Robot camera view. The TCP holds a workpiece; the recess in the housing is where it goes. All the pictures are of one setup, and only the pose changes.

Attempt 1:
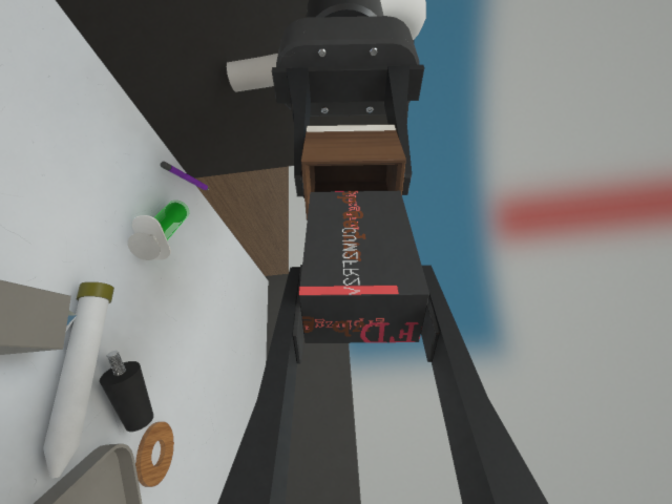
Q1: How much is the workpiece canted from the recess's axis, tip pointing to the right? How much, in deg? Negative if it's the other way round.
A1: 0
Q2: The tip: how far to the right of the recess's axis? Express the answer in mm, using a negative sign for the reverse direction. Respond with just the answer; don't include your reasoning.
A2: 0
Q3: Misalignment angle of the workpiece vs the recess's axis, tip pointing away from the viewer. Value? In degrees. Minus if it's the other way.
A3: 0
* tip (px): (354, 214)

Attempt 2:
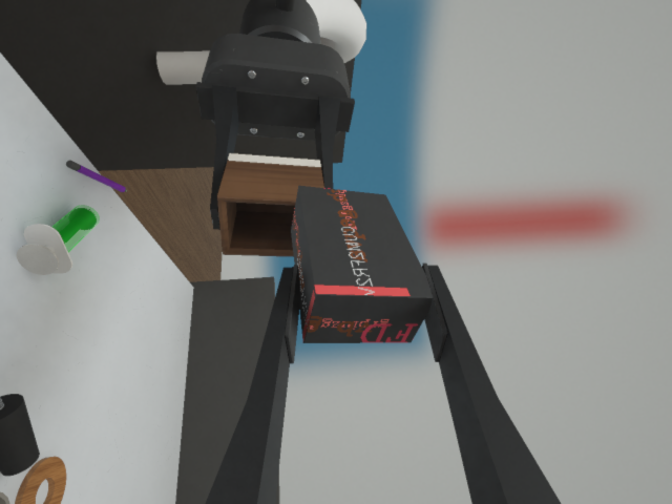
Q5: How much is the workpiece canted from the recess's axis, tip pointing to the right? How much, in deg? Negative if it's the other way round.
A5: -3
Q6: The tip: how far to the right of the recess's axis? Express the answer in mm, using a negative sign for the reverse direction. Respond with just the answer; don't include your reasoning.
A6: 31
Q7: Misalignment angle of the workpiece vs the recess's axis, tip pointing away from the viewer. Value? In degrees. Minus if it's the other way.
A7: -1
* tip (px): (337, 212)

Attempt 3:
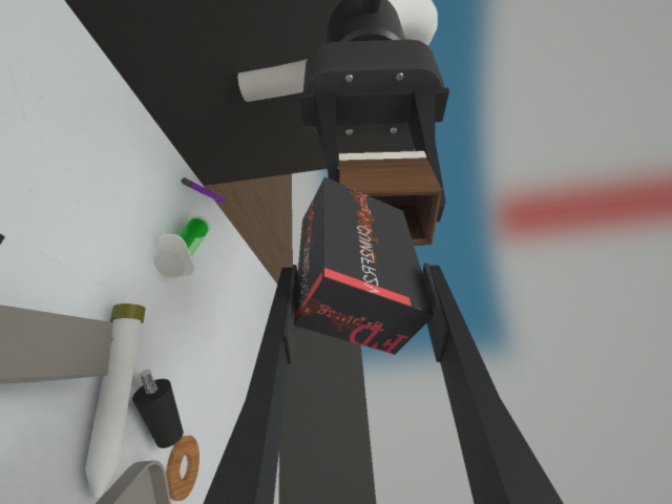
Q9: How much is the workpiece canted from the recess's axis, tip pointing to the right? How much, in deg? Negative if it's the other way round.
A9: -1
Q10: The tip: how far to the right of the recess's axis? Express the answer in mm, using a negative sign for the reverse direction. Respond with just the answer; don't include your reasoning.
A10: -17
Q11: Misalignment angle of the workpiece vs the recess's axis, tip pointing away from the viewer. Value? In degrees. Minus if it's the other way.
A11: 0
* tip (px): (352, 215)

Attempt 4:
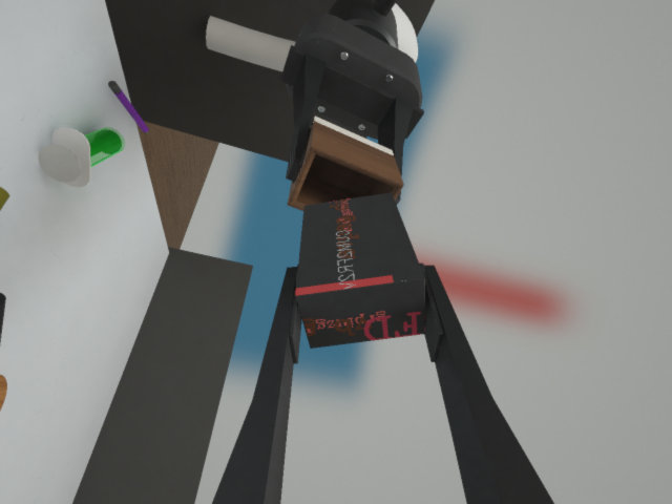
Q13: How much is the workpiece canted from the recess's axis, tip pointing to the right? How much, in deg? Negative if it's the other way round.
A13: -1
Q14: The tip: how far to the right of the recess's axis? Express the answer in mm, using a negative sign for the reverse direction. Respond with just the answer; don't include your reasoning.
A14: 2
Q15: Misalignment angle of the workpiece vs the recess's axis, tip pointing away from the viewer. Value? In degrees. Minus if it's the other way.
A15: 4
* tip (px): (350, 222)

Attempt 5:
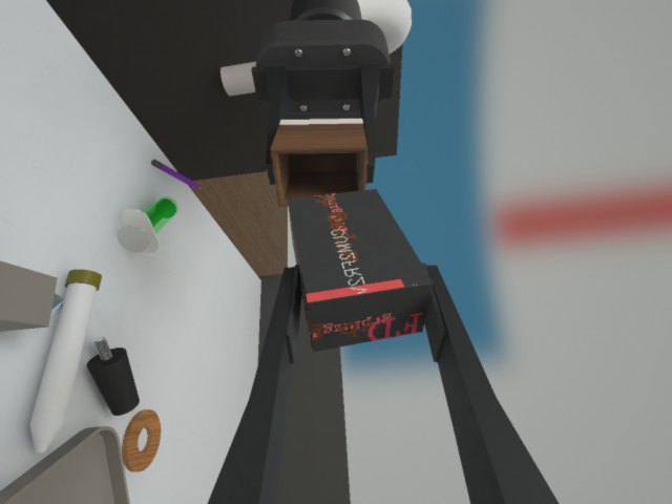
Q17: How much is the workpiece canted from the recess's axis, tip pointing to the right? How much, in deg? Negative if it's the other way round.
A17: -12
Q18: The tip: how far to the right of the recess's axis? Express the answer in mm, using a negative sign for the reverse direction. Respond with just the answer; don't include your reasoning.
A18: 7
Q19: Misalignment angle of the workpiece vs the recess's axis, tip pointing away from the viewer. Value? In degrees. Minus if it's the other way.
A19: 1
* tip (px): (333, 216)

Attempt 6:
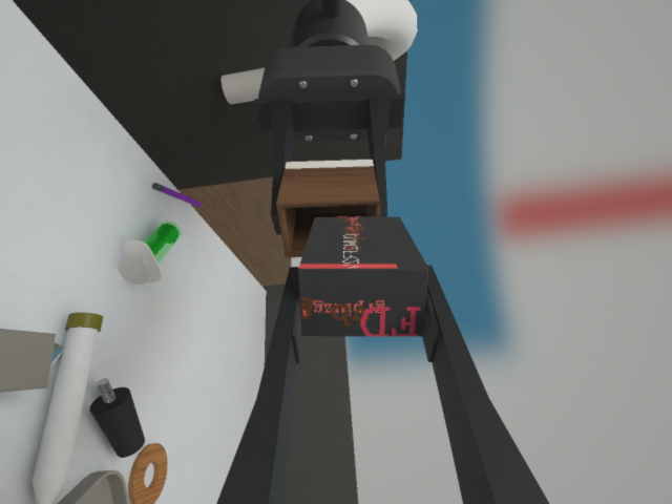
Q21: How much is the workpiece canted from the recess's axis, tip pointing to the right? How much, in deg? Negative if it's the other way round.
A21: 1
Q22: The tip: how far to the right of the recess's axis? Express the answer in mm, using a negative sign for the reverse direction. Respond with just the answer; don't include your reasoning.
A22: 14
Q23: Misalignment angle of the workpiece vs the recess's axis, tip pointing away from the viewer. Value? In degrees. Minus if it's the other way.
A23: 19
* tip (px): (356, 241)

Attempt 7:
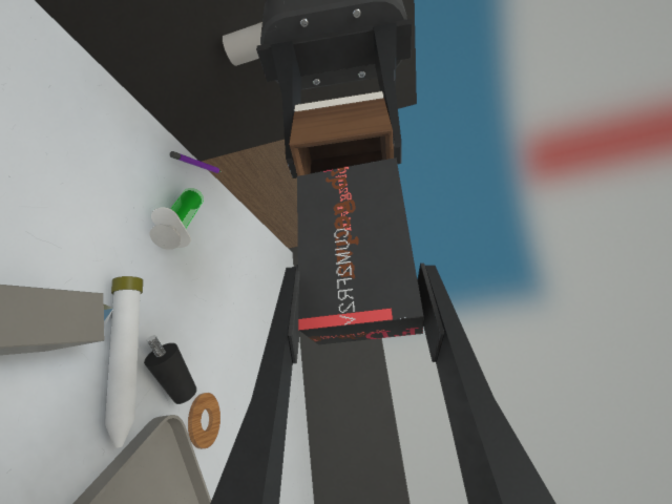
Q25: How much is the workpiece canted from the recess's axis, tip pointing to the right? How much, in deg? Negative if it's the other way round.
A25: -1
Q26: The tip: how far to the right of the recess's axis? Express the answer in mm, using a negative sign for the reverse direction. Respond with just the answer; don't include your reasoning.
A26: 2
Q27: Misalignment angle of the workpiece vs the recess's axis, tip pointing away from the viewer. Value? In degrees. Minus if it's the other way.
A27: -18
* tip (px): (350, 184)

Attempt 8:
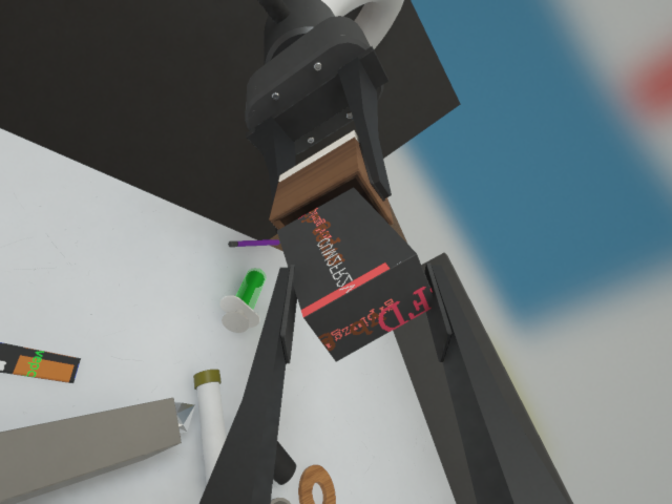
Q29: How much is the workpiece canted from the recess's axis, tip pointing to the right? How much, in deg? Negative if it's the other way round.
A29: -15
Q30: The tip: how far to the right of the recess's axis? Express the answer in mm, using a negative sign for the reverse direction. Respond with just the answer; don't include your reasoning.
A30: -2
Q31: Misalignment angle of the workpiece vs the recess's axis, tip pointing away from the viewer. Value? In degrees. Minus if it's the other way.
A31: 11
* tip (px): (326, 229)
